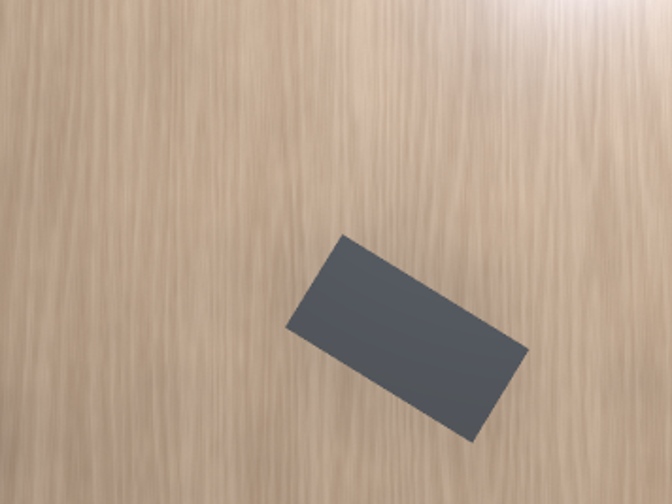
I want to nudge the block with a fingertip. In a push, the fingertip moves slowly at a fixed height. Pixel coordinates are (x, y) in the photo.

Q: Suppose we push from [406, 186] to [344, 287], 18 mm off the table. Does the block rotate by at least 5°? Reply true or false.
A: true
